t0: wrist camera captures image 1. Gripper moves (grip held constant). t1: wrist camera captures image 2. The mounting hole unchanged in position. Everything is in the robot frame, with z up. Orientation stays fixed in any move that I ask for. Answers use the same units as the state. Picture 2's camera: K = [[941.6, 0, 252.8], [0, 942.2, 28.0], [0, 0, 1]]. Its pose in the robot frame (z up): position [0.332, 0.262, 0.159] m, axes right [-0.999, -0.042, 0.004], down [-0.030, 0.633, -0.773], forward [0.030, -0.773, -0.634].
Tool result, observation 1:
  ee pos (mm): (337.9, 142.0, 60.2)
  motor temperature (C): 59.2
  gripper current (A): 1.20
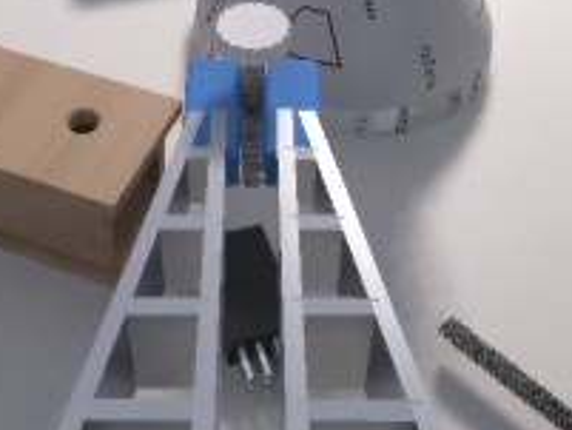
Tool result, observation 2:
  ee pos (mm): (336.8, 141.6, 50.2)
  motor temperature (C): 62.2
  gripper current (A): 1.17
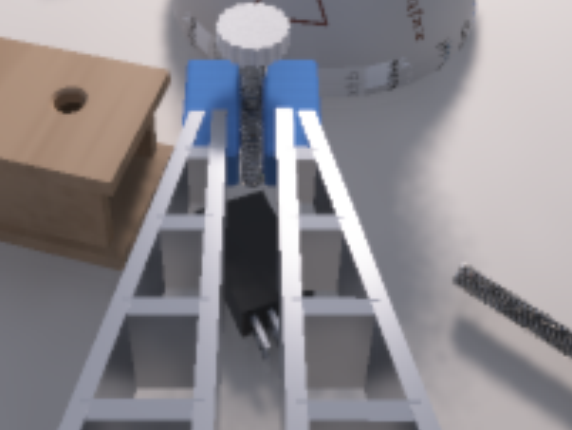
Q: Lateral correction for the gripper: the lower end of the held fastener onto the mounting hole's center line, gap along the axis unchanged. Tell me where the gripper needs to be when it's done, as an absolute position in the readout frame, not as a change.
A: (374.9, 122.0, 50.2)
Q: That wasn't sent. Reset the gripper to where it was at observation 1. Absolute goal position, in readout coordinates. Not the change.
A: (337.9, 142.0, 60.2)
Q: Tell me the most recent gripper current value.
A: 1.17 A
